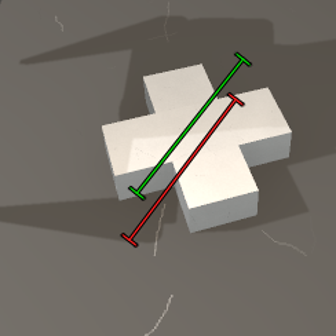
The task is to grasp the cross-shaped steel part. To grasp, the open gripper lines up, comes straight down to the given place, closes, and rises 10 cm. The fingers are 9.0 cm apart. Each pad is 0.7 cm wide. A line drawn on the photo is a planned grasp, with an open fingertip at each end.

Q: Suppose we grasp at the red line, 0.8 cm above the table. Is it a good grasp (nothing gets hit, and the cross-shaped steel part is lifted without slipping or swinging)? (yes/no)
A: yes
